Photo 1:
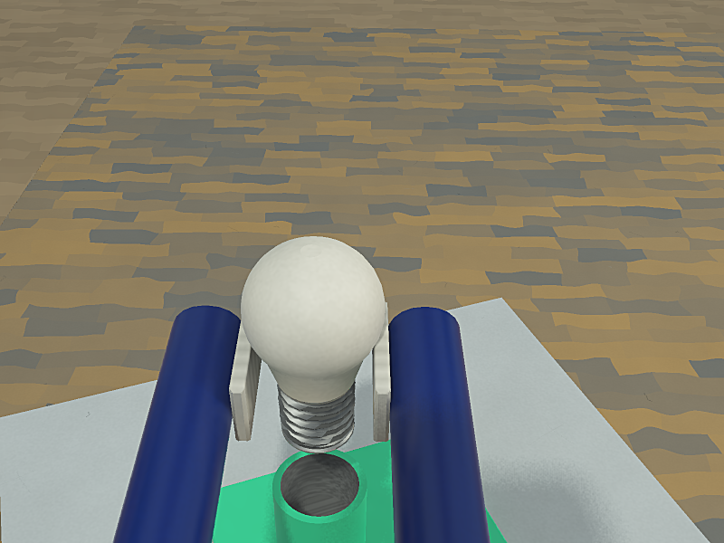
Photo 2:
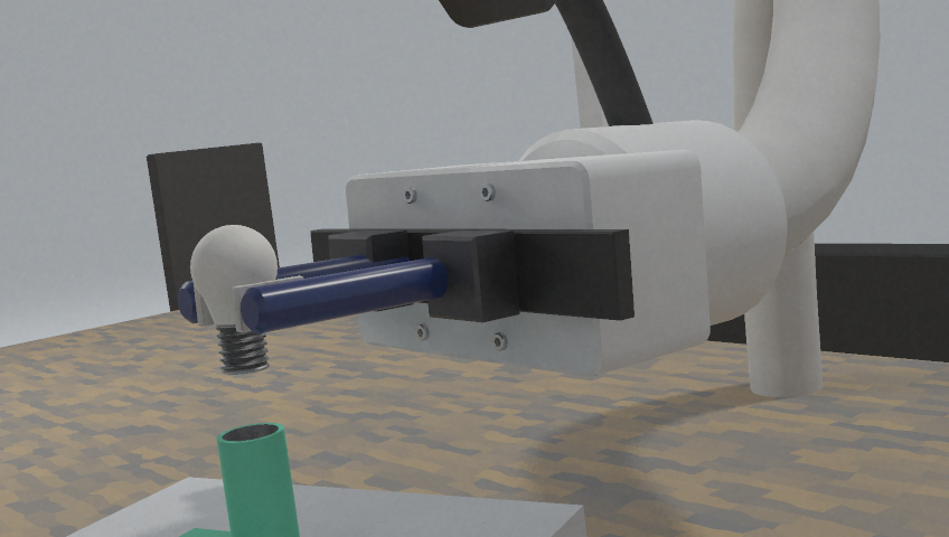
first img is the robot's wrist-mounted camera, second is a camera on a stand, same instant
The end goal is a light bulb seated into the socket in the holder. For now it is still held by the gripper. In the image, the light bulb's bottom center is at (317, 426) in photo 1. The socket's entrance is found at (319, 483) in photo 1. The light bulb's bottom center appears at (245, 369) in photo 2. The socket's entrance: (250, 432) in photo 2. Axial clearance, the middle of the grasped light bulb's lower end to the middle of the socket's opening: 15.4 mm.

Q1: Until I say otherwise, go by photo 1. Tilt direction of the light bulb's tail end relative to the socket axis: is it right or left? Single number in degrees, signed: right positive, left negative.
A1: -1

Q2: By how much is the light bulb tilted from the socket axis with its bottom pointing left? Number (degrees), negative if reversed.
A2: -1

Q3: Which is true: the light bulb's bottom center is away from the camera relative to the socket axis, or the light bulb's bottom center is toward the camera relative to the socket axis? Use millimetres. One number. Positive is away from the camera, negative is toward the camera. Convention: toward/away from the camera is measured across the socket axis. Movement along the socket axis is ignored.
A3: -1.1

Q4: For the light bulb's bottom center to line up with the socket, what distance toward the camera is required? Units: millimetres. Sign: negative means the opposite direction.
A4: -1.1

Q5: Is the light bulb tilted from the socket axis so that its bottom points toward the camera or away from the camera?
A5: Away
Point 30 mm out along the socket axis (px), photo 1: (316, 353)
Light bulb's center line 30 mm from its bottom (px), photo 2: (231, 246)
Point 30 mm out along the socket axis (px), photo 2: (232, 311)
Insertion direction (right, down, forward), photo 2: [0.11, 0.99, 0.13]
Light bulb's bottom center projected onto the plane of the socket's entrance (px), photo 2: (254, 431)
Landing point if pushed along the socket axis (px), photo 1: (319, 488)

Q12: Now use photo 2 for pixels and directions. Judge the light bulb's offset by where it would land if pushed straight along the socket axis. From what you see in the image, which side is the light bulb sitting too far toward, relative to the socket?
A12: The right

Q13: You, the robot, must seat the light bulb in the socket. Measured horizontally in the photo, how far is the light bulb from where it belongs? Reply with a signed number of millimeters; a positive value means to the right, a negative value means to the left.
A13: +1.0 mm
